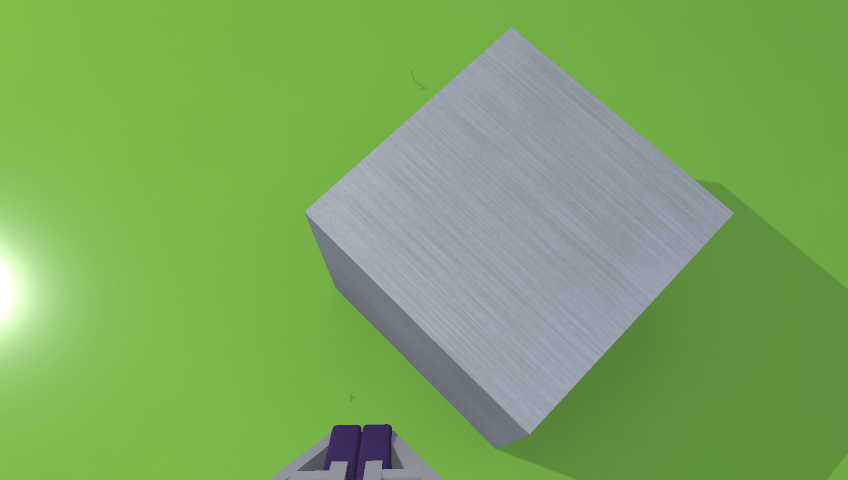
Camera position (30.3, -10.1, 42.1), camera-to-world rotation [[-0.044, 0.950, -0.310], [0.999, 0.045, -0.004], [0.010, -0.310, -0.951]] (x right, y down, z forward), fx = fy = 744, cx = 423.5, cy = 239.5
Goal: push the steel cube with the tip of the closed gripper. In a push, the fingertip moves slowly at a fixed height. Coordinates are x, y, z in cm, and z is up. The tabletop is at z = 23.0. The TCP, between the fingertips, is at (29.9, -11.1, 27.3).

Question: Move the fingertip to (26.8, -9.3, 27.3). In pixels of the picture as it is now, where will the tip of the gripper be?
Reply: (463, 304)

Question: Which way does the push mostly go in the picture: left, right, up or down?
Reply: up

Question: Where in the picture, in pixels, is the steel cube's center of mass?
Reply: (502, 256)

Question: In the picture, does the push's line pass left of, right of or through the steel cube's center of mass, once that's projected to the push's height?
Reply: Through it

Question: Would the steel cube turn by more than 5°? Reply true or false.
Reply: false
